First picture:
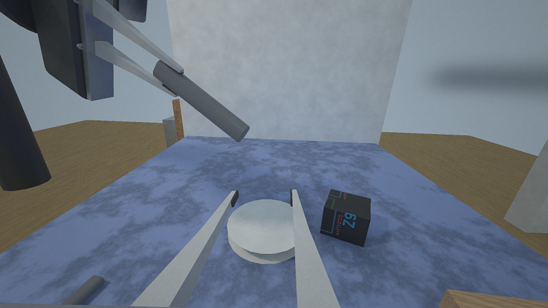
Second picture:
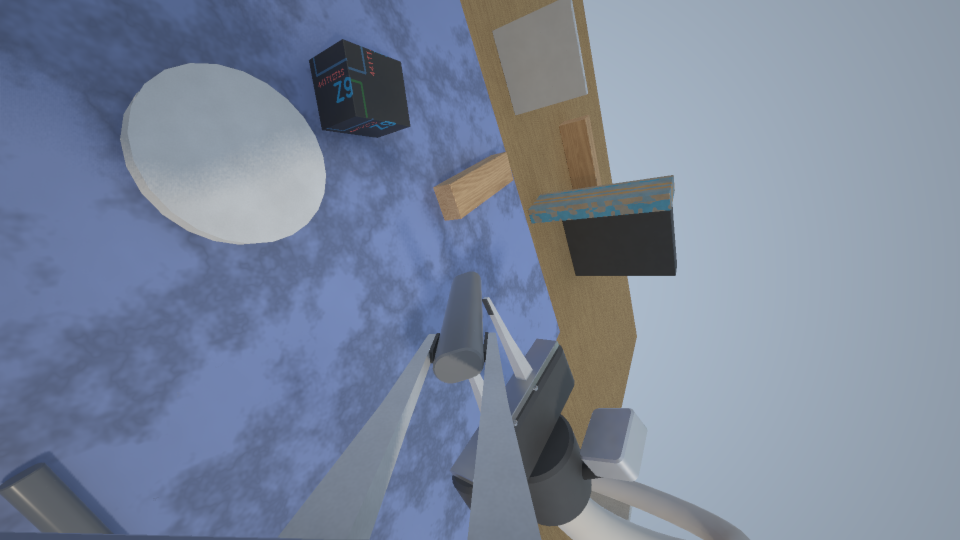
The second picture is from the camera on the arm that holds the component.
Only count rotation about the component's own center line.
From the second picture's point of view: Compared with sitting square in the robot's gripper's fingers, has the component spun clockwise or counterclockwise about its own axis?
Counterclockwise

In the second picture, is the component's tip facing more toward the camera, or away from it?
Away
